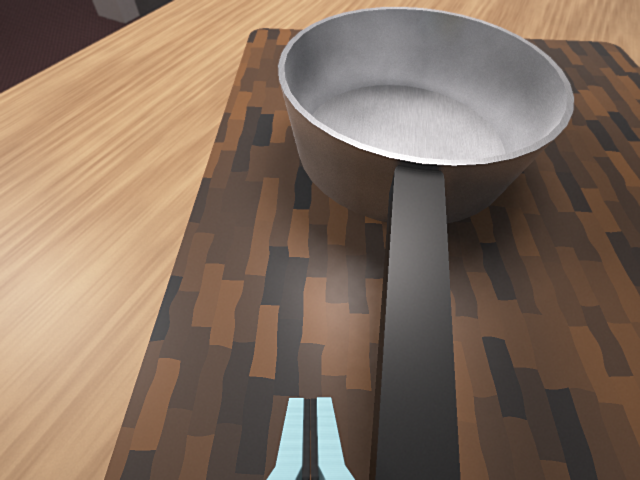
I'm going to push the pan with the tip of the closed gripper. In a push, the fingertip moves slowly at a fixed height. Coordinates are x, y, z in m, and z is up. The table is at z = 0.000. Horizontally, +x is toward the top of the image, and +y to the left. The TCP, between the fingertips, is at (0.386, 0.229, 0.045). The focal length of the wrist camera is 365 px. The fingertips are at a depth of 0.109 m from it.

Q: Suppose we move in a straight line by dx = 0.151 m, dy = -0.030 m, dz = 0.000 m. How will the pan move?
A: It slides, and turns clockwise by about 10° (seen from above).

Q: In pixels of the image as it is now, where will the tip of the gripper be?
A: (369, 115)

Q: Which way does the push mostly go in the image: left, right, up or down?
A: up

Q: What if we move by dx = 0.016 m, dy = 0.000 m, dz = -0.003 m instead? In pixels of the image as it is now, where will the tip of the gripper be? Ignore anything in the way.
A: (311, 368)

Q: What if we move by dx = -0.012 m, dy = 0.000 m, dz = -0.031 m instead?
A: (309, 474)

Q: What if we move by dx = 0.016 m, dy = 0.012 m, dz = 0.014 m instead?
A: (269, 350)

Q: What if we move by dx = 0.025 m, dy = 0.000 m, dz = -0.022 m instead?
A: (311, 359)

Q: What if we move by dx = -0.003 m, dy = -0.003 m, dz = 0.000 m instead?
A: (319, 429)

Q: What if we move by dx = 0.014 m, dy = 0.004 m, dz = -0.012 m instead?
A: (299, 382)
